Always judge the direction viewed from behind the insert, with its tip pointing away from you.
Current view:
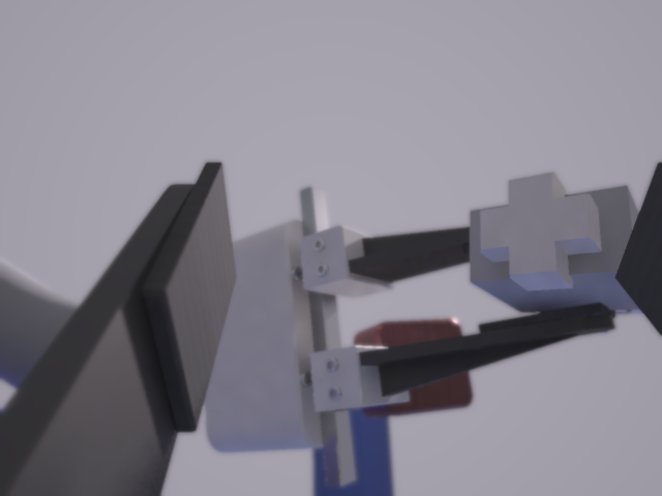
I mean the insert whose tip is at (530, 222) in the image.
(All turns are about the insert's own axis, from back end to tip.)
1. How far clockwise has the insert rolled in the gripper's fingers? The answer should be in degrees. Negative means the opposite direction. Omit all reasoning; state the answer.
-8
